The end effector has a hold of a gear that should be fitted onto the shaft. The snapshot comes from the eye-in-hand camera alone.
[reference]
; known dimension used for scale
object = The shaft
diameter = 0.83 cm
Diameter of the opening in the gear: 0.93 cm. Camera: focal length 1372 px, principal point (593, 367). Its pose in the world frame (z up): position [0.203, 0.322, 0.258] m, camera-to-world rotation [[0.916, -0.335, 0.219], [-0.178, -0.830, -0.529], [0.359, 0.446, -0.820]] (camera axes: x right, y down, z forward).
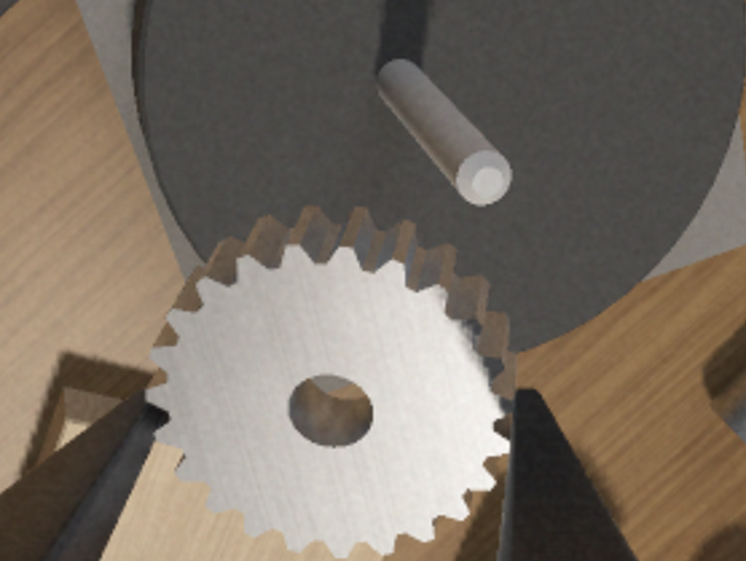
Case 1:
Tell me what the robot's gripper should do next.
Swing the gear's tail end 21 degrees to the right, pivoting on its leading end. Move the gear 30 mm to the right and 4 mm toward the top of the picture. Then slide it straight on.
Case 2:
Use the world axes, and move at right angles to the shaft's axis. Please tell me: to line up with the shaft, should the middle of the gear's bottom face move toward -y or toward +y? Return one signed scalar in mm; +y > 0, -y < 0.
-2
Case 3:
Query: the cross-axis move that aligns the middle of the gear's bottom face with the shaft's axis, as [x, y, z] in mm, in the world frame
[29.8, -1.9, 0.0]
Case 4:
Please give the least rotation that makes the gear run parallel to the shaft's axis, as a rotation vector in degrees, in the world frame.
[3, 21, 0]
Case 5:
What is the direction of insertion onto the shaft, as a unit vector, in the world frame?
[0.00, 0.00, -1.00]
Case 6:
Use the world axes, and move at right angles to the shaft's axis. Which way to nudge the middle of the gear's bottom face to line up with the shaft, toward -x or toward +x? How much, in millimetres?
+x, 30 mm
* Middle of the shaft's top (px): (487, 182)
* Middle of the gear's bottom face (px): (345, 364)
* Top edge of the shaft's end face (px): (487, 167)
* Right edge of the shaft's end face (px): (503, 180)
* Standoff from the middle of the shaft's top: 40 mm
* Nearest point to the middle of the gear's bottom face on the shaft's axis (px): (587, 294)
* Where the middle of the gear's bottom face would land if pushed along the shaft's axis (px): (284, 235)
